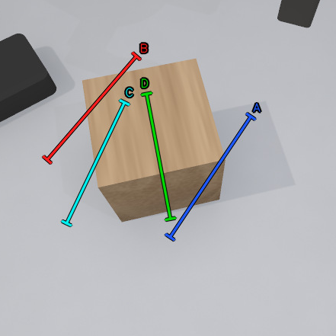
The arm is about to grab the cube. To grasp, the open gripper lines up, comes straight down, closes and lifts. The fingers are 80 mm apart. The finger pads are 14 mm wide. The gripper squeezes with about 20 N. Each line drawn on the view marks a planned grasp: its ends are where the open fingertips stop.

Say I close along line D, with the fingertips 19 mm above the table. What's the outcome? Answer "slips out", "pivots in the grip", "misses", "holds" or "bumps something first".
holds
